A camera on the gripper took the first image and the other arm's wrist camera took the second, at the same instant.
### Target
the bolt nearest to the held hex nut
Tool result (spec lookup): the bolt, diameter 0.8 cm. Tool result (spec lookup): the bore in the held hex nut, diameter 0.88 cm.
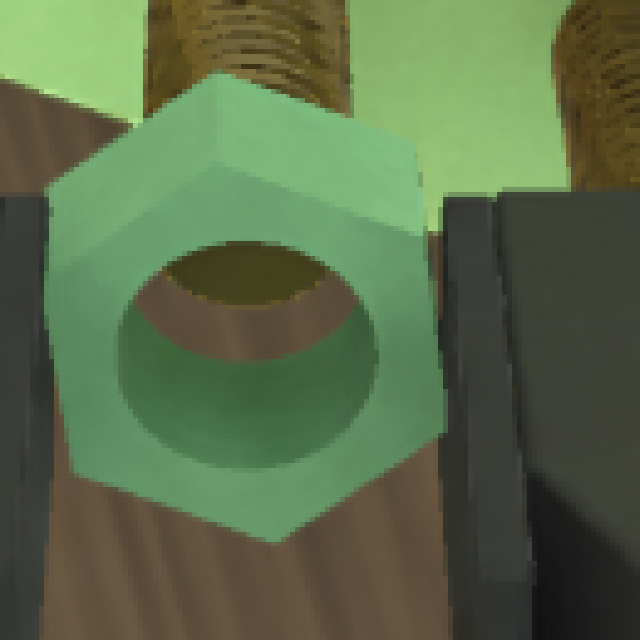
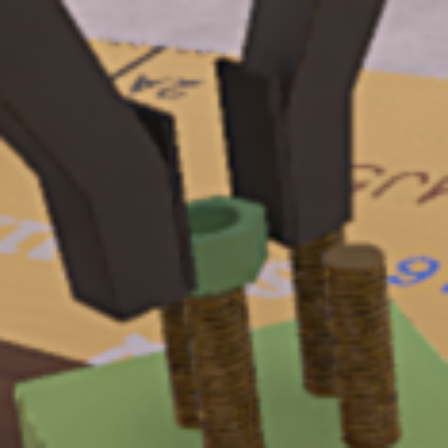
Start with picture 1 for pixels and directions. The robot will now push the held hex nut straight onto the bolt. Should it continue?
Yes. It's lined up and straight, so guide it straight on.
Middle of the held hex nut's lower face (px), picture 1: (245, 253)
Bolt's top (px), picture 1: (247, 217)
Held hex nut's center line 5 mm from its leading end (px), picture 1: (246, 328)
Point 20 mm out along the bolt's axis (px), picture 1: (248, 540)
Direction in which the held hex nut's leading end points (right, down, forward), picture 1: [0.00, -0.36, 0.93]
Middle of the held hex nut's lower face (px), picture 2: (211, 270)
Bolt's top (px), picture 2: (213, 287)
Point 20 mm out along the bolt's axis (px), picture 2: (193, 134)
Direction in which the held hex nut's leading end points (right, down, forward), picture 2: [0.07, 0.89, 0.46]
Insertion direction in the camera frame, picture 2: [0.07, 0.89, 0.46]
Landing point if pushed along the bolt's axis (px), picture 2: (213, 288)
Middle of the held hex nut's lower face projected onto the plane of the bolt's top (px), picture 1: (245, 220)

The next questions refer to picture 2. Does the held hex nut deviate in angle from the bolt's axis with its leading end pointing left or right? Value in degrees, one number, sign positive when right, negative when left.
0
